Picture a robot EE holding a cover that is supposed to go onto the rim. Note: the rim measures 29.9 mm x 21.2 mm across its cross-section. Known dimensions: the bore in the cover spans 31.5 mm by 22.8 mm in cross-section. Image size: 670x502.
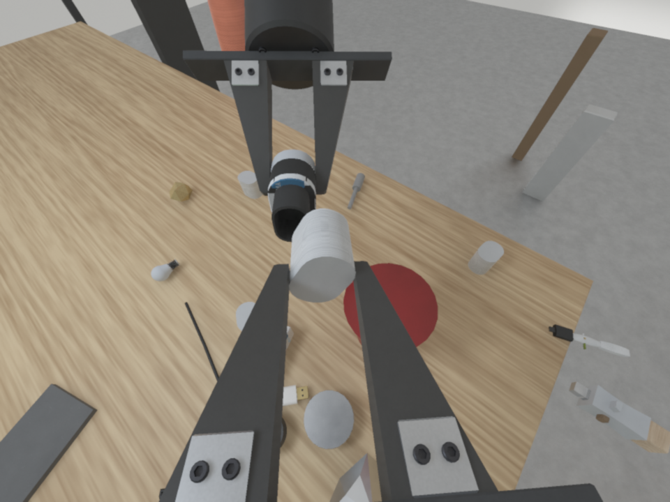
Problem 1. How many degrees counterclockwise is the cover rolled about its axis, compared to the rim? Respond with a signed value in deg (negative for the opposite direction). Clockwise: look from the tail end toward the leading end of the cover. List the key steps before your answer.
Across its leading end, its midline runs from (298, 224) to (339, 241)
Matched to the rim, that would run from (296, 234) to (343, 232)
So it's rolled about 30° clockwise
So: -30

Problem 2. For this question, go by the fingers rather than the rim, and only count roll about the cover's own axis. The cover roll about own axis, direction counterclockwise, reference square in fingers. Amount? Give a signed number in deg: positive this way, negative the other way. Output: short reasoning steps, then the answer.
Across its leading end, its midline runs from (298, 224) to (339, 241)
Square in the fingers, that would run from (296, 234) to (343, 232)
So it's rolled about 30° clockwise
So: -30

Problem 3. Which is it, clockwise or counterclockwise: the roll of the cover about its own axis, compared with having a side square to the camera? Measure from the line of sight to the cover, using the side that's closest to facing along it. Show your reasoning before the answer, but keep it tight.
Across its leading end, its midline runs from (298, 224) to (339, 241)
Square to the camera, that would run from (296, 234) to (343, 232)
So it's rolled about 30° clockwise
So: clockwise

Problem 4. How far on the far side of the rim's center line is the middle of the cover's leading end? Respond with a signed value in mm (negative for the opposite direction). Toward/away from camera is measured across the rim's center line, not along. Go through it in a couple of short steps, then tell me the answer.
Leading end at (319, 233), rim at (291, 225)
Gap along the axis ≈ 10.1 mm
Pushed straight on, it lands at (319, 220)
Its miss has a component of 5.9 px toward the camera
Scale that way ≈ 1.22 px/mm
Offset = 5.9 / 1.22 = 4.8 mm
So: -4.8

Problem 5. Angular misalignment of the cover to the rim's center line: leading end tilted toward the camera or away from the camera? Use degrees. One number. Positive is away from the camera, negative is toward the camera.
6

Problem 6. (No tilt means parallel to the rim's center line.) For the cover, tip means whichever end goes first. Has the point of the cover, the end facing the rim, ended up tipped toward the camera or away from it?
Away from it

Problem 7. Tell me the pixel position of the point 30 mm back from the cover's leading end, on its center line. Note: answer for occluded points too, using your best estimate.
(321, 275)
